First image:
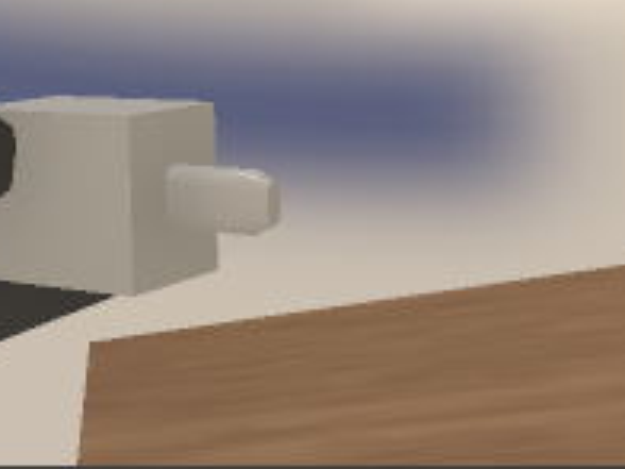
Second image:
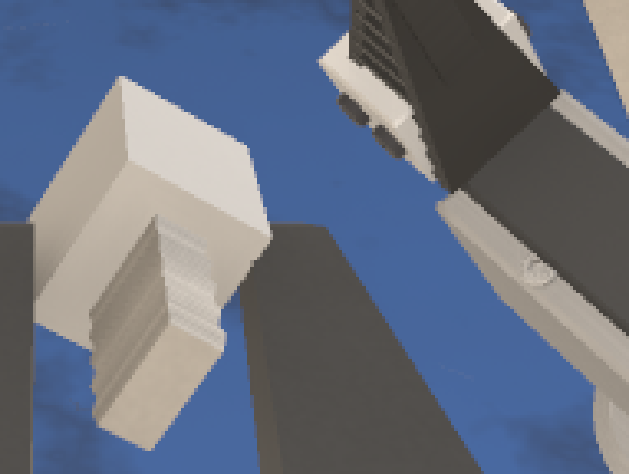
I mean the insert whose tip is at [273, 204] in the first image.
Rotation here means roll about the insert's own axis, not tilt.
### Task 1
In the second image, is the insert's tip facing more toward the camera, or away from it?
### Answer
away
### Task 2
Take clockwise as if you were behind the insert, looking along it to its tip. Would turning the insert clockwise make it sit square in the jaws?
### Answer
no
